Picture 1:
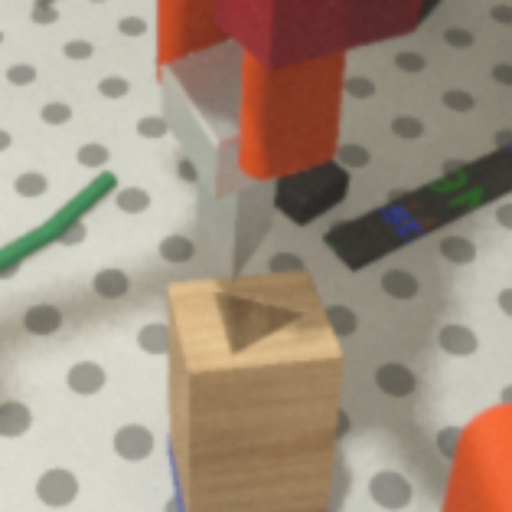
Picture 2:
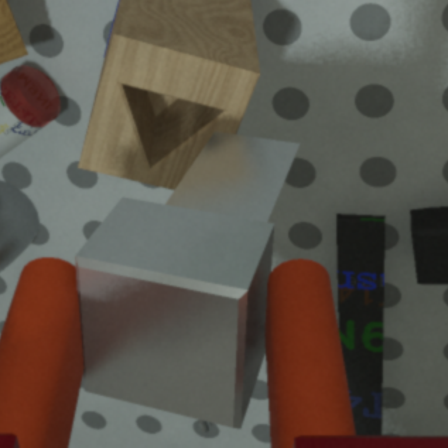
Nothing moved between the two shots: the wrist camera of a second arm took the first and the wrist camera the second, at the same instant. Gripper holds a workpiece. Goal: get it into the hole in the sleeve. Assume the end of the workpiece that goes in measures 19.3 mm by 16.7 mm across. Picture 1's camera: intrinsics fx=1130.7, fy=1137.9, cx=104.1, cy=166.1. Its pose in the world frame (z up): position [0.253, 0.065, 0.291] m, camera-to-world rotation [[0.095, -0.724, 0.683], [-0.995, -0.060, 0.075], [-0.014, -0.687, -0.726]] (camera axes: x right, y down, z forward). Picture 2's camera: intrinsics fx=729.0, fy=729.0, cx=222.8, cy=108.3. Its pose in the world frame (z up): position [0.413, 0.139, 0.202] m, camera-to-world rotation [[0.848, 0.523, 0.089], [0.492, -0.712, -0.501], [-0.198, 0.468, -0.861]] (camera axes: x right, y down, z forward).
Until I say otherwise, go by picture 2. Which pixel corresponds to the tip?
[255, 159]
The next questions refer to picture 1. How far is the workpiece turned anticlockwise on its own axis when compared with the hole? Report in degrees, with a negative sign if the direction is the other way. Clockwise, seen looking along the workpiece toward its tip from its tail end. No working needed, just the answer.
17.4
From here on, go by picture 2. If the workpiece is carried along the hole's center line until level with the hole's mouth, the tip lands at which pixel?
[254, 144]
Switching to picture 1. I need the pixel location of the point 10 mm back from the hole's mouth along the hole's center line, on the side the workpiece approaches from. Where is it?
[252, 285]
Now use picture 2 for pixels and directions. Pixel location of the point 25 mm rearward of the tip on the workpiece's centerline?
[225, 217]
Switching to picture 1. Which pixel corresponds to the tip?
[233, 245]
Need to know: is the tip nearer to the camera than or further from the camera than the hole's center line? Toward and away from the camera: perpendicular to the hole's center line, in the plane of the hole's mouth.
Further
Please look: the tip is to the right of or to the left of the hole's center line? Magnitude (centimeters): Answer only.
0.52 cm left
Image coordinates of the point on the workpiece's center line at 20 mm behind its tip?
[235, 200]
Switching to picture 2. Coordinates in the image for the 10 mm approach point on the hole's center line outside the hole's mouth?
[163, 149]
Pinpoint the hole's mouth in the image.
[165, 123]
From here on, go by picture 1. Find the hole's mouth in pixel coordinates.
[251, 317]
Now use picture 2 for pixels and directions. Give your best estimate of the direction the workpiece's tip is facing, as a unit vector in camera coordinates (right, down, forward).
[0.27, -0.38, 0.88]
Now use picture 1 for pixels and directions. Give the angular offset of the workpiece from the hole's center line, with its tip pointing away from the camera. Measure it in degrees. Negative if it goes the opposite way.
19.2
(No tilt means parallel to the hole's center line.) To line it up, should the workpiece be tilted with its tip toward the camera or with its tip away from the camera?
Tilt it 19.2° with its tip toward the camera.
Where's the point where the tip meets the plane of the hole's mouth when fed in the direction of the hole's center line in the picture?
[232, 264]
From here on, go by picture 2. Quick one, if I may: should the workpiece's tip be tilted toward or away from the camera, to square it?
Toward
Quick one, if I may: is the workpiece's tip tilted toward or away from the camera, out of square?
Away
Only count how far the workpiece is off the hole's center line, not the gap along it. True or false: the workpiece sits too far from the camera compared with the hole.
True
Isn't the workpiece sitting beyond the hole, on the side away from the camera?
Yes
